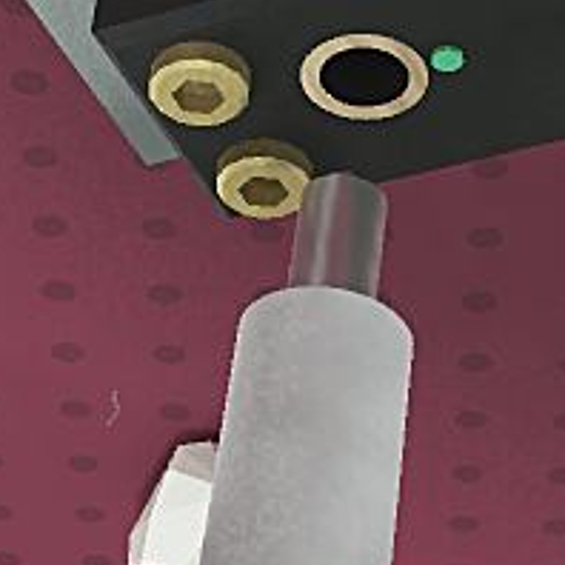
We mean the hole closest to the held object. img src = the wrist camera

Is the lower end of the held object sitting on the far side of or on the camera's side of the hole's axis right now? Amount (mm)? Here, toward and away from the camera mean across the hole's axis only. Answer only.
Far side, 3.4 mm
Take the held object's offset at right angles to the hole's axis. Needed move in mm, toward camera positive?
3.4 mm
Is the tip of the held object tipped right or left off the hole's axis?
Right
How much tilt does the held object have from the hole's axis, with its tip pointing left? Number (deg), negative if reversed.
-4.1
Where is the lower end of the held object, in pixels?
(345, 191)
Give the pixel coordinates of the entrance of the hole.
(364, 77)
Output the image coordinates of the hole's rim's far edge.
(363, 106)
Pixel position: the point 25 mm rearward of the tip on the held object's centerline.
(296, 554)
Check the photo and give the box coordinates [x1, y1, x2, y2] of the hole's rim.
[319, 46, 409, 106]
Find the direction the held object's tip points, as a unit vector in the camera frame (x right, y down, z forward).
[0.09, -0.67, 0.73]
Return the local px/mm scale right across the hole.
15.5
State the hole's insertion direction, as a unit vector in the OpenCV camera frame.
[0.02, -0.67, 0.74]
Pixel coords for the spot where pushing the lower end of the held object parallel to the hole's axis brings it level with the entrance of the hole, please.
(348, 111)
